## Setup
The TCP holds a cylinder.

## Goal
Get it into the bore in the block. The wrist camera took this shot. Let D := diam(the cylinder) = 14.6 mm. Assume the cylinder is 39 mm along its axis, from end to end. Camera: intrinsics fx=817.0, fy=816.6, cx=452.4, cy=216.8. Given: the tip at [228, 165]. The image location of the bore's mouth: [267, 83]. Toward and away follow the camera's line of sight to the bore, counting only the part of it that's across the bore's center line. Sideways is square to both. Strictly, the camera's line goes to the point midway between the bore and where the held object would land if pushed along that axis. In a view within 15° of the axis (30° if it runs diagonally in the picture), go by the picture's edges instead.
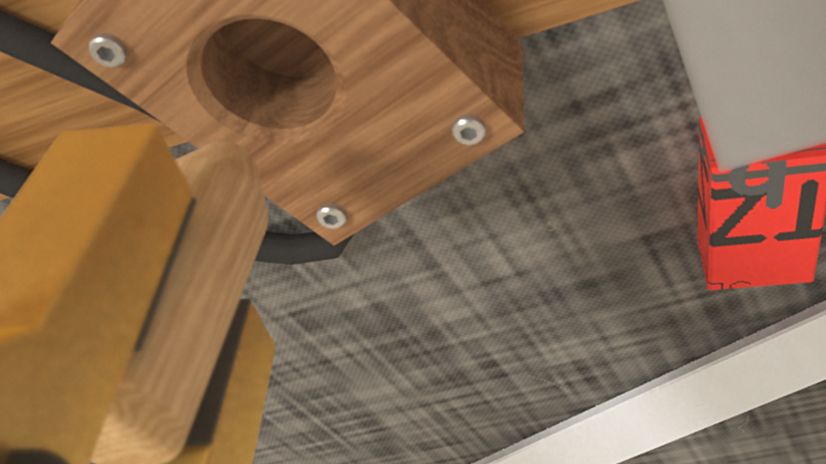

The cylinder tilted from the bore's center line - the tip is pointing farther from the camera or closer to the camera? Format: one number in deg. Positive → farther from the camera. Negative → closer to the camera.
5

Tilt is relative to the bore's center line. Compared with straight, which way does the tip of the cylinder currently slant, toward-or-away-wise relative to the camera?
Away from the camera

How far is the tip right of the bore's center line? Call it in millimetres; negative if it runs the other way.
-1.2

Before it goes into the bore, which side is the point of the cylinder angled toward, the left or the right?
It's angled toward the right.

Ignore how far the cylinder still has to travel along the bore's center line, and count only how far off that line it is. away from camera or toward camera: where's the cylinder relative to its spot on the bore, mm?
away from camera, 3.2 mm

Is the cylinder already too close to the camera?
No

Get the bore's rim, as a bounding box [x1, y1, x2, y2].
[197, 25, 334, 135]

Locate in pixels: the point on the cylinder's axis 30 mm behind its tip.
[141, 344]

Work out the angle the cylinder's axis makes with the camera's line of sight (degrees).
41°

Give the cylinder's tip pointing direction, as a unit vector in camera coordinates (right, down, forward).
[0.08, -0.64, 0.76]

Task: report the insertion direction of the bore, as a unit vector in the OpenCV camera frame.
[0.05, -0.72, 0.69]

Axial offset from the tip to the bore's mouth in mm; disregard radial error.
13.8 mm

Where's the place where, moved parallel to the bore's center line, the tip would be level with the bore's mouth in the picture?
[252, 97]
